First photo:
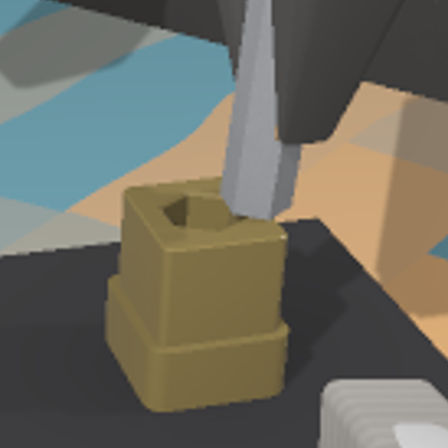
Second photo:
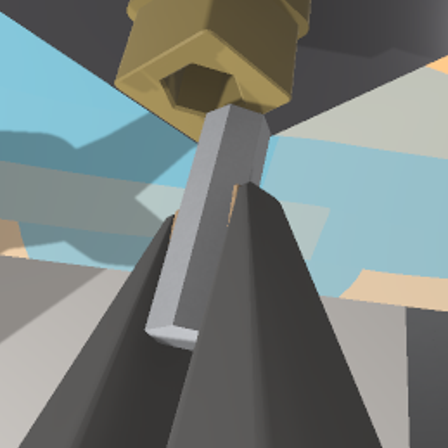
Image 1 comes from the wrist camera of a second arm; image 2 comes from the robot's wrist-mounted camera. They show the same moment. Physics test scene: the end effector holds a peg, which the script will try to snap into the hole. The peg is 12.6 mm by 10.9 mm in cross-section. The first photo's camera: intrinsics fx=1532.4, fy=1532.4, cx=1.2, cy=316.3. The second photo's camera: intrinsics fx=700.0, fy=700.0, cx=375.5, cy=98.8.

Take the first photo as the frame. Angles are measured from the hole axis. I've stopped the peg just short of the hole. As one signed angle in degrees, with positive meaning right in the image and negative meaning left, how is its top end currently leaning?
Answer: 3°
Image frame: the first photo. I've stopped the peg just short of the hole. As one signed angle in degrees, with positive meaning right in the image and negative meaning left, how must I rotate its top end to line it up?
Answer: -3°
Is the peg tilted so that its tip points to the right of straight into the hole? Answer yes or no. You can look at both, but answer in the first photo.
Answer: no
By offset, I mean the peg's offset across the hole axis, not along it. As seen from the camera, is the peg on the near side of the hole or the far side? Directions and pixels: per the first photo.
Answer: far
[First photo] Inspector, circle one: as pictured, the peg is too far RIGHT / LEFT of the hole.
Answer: Right
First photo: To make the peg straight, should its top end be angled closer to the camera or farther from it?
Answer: It should be angled farther from the camera.
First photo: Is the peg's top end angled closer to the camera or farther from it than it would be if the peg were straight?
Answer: It's angled closer to the camera.
